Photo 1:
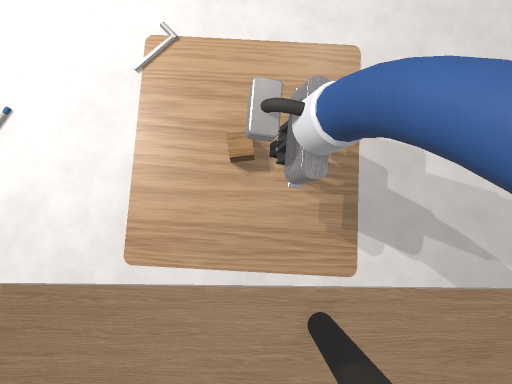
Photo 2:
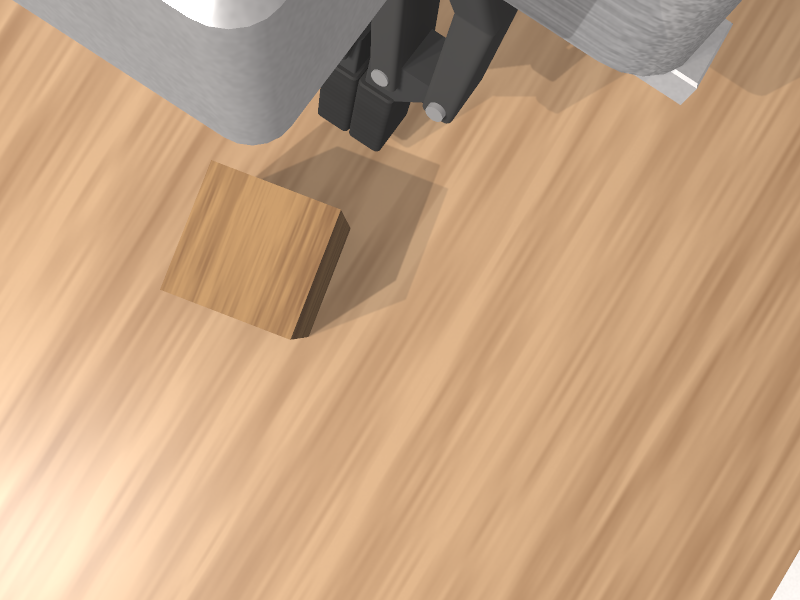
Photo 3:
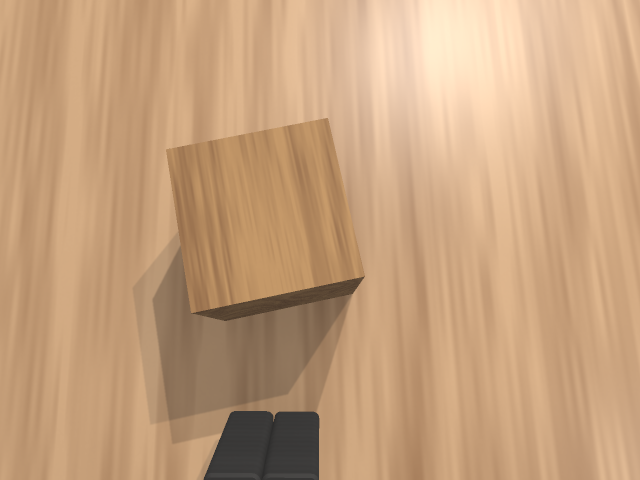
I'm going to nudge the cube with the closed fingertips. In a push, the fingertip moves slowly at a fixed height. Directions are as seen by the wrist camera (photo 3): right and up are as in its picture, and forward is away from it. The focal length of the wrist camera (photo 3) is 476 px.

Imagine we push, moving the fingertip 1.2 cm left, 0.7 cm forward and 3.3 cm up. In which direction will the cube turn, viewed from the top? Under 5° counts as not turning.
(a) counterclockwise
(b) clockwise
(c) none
b
